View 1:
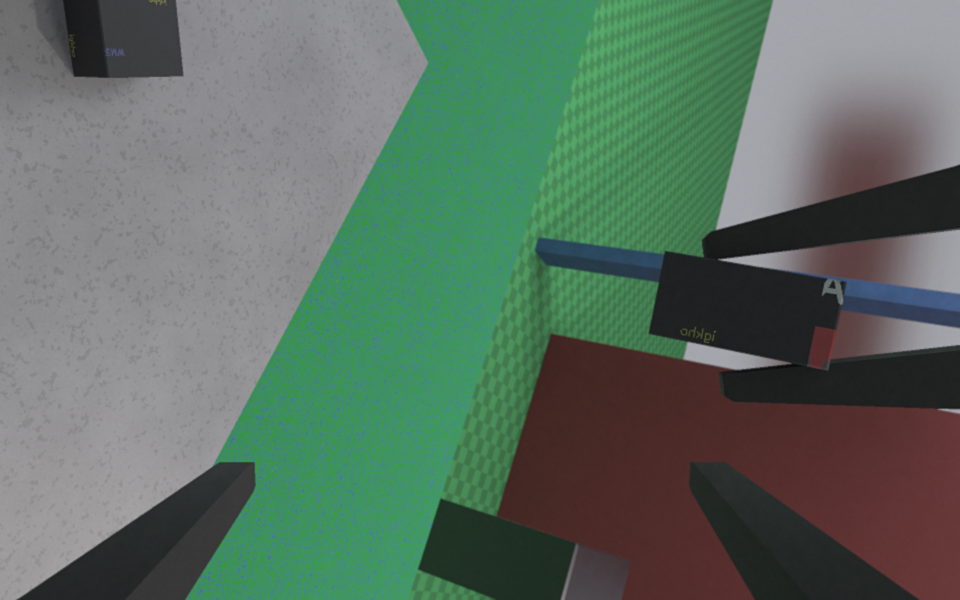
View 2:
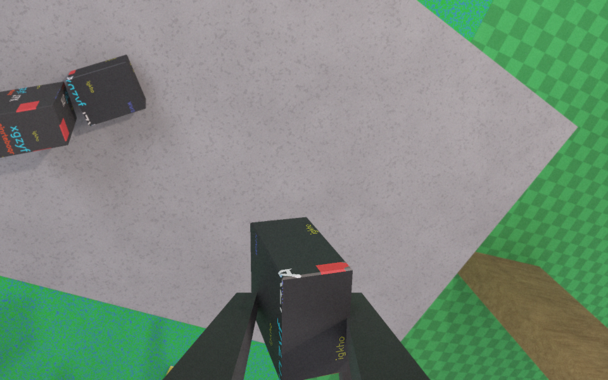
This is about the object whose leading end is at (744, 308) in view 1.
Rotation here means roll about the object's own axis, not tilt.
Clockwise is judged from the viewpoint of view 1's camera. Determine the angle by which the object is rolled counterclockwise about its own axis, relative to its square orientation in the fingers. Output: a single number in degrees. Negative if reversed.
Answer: -17.9
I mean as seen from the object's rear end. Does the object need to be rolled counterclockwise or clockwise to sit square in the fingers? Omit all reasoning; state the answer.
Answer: clockwise
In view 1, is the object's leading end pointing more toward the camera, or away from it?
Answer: toward
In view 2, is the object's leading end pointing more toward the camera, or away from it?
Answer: away
